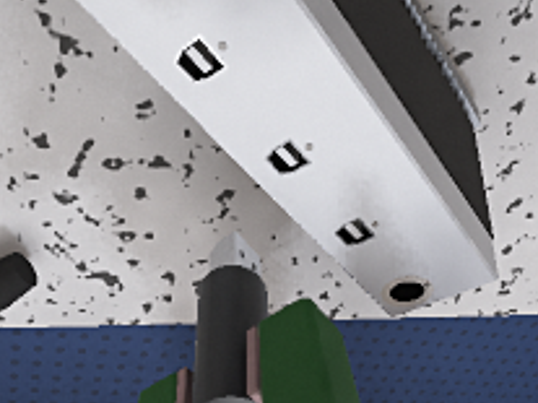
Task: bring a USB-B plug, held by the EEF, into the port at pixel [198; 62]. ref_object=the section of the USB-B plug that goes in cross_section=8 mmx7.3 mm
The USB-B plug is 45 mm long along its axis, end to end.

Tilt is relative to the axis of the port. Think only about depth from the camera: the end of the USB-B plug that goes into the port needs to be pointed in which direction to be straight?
Toward the camera
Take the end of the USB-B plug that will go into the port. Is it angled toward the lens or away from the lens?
Away from the lens
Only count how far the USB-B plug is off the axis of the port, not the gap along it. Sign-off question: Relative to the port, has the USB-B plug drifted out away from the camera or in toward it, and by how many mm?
Out away from the camera, 9 mm
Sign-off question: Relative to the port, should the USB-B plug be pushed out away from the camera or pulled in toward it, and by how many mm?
In toward the camera, 9 mm
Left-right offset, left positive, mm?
-10 mm
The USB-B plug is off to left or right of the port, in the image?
Right
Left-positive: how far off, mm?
-10 mm
